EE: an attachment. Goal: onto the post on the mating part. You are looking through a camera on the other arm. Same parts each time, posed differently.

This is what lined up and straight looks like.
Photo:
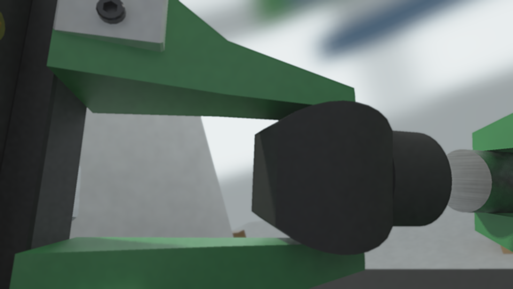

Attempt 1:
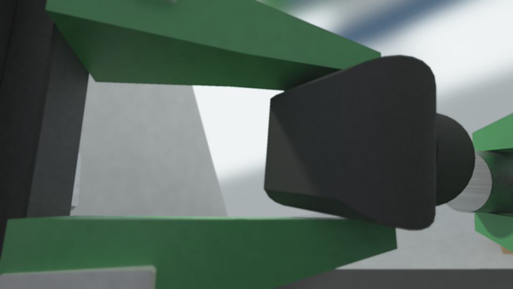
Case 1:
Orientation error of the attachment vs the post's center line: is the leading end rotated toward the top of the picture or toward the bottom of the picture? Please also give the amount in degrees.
down, 3 deg
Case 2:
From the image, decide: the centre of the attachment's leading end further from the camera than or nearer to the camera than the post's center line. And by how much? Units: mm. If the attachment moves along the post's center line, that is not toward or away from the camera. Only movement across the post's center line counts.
nearer, 1.6 mm
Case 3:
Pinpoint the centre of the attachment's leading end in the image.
x=423, y=159
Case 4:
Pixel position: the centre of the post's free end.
x=461, y=180

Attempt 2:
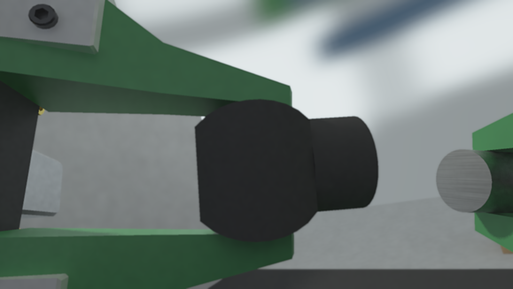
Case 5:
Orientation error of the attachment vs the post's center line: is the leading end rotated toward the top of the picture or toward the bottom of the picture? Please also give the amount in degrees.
up, 7 deg
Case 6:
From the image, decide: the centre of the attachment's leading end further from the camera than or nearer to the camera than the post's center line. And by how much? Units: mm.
further, 3.9 mm
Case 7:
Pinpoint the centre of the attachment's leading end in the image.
x=356, y=161
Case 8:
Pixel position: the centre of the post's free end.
x=461, y=180

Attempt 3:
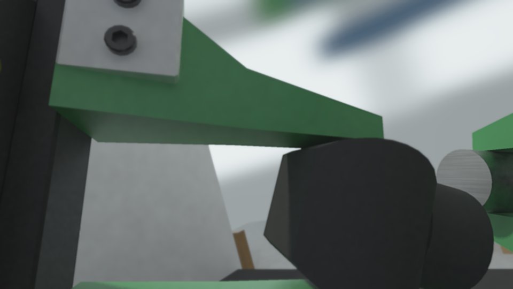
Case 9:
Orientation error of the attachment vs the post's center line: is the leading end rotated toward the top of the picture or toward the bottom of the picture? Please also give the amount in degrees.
down, 12 deg
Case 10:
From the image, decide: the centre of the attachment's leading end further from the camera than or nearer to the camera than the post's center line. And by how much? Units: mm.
nearer, 4.8 mm
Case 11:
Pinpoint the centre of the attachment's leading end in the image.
x=445, y=238
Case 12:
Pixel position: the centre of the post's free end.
x=461, y=180

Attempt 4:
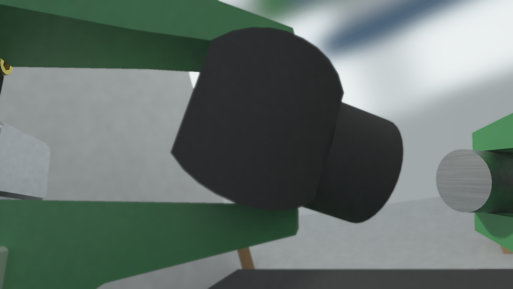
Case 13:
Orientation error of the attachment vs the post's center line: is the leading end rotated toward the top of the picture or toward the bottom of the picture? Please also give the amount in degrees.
down, 16 deg
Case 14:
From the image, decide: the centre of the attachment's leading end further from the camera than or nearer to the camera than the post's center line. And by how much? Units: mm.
nearer, 6.6 mm
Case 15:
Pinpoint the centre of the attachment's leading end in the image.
x=366, y=170
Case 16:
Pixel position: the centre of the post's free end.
x=461, y=180

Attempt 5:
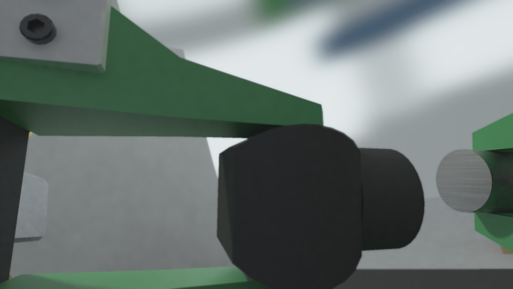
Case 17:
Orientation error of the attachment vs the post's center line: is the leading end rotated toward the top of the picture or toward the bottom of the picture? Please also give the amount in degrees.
up, 1 deg
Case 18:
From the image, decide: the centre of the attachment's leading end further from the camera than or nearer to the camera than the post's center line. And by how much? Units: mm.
nearer, 1.4 mm
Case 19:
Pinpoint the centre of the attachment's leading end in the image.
x=387, y=197
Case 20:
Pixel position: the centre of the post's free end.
x=461, y=180

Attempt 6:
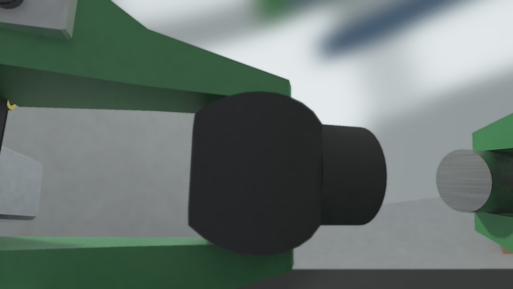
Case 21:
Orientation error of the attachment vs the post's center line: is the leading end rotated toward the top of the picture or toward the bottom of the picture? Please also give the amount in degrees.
0 deg
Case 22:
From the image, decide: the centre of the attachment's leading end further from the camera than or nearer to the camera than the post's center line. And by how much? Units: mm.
further, 0.1 mm
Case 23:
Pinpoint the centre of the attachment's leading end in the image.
x=356, y=175
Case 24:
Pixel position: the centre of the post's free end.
x=461, y=180

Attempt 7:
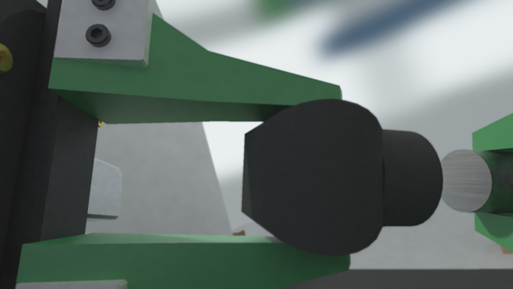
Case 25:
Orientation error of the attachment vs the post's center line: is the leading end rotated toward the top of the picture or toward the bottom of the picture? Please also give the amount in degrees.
0 deg
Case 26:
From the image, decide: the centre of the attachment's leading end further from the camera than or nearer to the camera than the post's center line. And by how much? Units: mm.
nearer, 0.4 mm
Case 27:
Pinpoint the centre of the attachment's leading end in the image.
x=405, y=177
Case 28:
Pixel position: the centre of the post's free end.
x=461, y=180
